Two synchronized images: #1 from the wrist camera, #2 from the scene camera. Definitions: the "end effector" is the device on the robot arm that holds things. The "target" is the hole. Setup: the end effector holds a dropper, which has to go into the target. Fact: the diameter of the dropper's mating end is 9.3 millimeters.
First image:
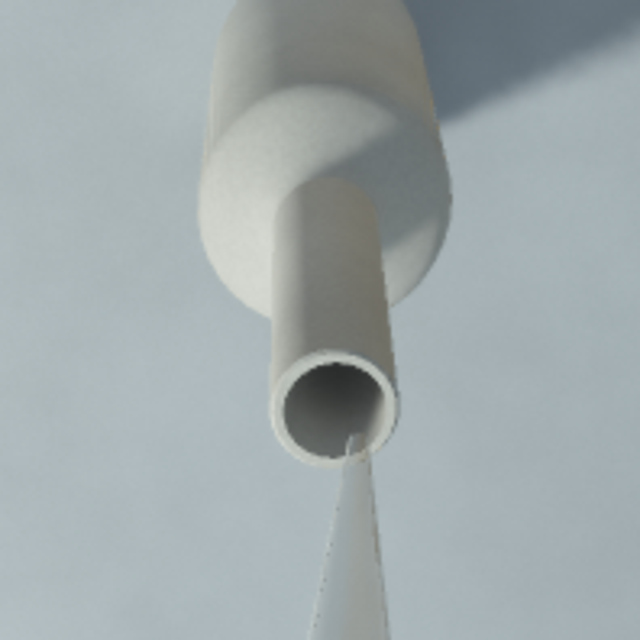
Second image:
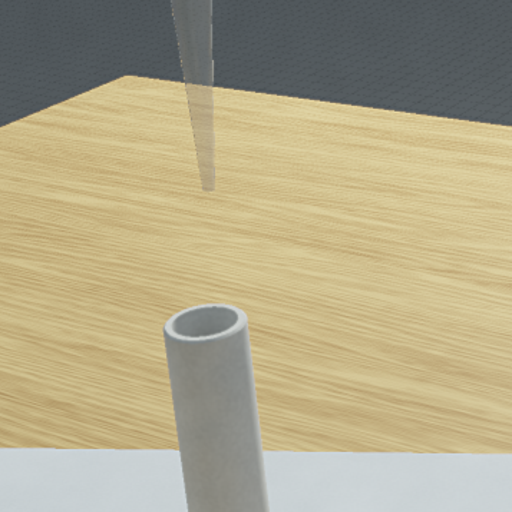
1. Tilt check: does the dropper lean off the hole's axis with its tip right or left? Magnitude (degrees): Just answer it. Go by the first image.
right, 3 degrees
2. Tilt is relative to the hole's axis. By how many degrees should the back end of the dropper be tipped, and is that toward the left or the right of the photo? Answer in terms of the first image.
3°, toward the right.
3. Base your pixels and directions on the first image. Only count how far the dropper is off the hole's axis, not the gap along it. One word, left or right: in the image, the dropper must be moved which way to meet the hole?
left
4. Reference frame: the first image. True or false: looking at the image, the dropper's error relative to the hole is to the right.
True
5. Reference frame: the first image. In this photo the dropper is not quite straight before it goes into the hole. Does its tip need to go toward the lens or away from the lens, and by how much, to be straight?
Away from the lens, 2°
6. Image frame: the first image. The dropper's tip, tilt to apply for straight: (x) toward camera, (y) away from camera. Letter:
y
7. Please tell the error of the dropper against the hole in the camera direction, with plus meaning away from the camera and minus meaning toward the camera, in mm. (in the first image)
-8.5 mm
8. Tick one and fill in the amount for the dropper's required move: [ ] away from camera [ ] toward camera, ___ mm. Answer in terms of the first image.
Away from camera, 8.5 mm
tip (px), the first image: [358, 442]
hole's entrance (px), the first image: [334, 411]
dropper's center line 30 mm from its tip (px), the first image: [350, 620]
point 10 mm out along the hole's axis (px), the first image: [336, 453]
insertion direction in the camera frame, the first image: [0.07, -0.58, 0.81]
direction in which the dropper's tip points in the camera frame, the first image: [0.12, -0.61, 0.79]
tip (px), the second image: [209, 190]
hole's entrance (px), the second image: [205, 321]
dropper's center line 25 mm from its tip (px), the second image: [194, 30]
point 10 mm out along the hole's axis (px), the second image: [197, 265]
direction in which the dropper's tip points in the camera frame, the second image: [0.04, 0.97, 0.25]
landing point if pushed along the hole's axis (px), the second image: [227, 341]
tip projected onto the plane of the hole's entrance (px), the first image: [350, 332]
